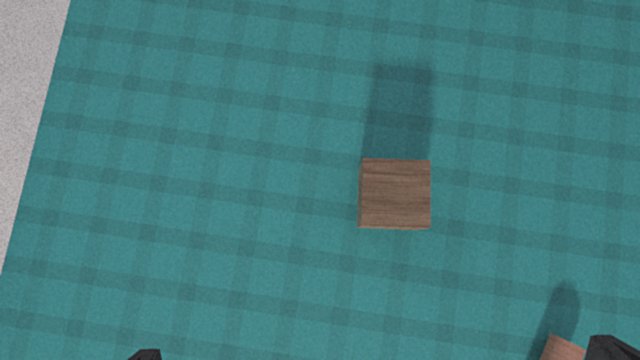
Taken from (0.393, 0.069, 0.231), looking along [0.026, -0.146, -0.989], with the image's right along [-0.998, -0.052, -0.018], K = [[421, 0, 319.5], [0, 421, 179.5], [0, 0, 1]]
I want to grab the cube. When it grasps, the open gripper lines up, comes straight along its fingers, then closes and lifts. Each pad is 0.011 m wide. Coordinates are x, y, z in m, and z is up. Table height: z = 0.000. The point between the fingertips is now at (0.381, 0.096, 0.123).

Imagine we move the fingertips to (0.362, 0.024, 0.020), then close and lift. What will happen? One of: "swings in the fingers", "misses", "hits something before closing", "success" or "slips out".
success
